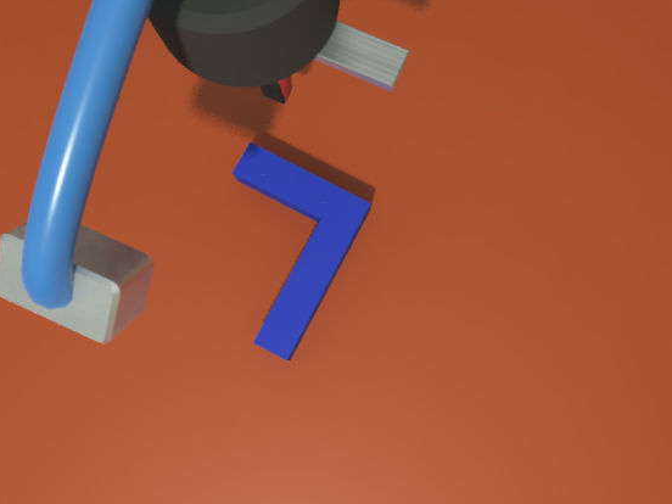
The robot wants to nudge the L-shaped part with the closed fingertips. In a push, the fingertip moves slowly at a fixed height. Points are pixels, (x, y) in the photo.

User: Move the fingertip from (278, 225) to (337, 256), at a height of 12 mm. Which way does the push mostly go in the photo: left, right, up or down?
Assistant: right

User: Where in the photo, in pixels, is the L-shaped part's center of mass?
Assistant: (304, 240)

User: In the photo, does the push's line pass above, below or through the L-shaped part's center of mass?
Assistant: Through it

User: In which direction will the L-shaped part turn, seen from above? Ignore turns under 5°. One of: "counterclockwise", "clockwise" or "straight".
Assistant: straight
